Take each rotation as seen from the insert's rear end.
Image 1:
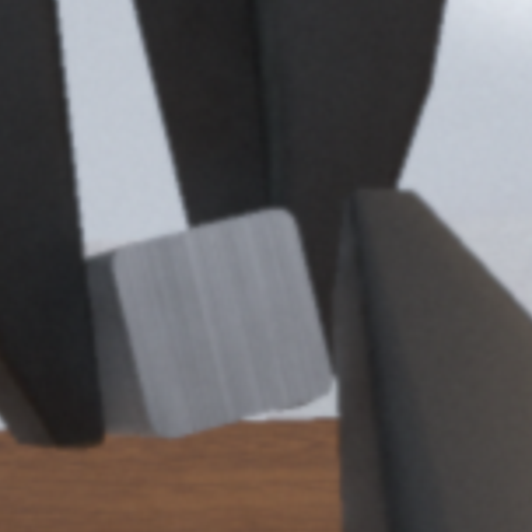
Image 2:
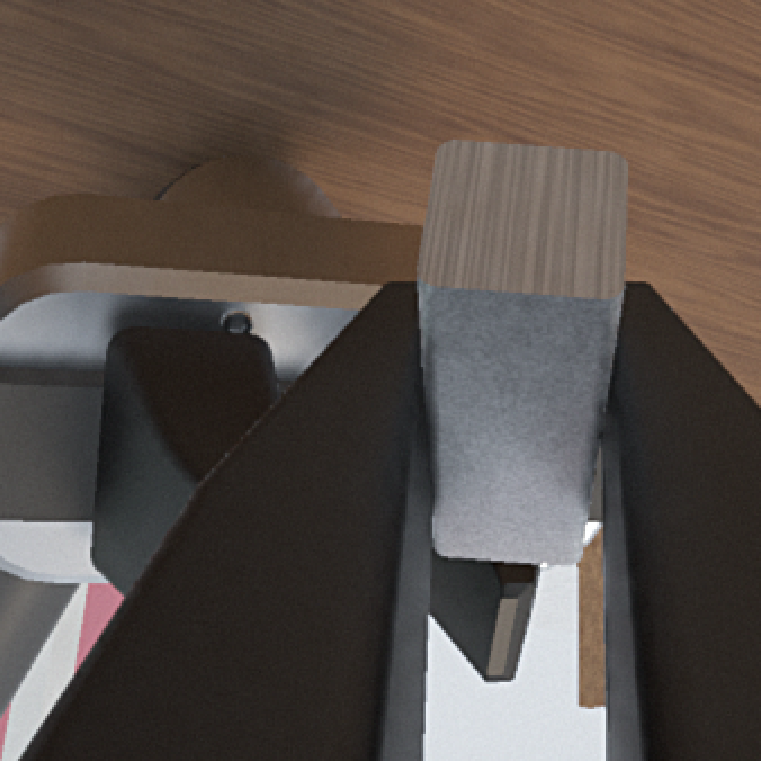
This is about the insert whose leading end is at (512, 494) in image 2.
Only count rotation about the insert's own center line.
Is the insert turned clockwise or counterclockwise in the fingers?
Clockwise
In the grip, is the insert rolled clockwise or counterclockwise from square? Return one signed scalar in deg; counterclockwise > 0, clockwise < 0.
-4.0
